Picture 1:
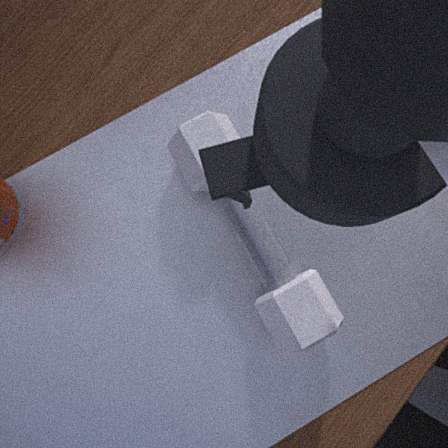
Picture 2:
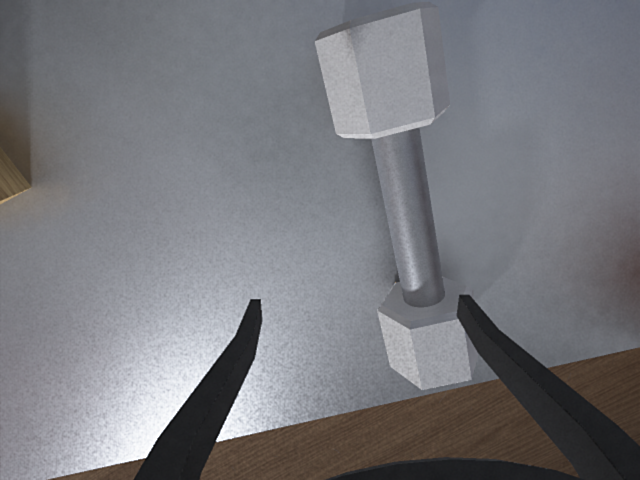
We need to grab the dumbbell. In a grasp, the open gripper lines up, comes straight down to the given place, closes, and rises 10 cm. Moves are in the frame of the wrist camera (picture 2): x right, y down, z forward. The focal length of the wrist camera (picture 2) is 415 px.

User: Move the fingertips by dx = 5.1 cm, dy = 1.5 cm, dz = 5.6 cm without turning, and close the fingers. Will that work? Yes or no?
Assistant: No

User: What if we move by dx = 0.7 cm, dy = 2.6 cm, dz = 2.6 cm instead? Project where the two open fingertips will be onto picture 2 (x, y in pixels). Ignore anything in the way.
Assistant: (285, 357) and (454, 353)

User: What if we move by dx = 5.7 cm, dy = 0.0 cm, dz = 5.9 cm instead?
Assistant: (383, 291) and (527, 288)

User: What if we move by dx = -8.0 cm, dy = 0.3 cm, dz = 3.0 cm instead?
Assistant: (100, 305) and (266, 302)

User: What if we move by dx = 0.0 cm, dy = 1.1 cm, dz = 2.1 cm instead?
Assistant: (267, 326) and (441, 322)

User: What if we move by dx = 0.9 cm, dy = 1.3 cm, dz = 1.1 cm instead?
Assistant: (286, 336) and (470, 332)

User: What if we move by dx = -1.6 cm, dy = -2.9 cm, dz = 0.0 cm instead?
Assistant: (221, 237) and (417, 233)

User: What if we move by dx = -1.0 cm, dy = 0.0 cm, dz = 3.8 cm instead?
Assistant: (251, 296) and (410, 293)
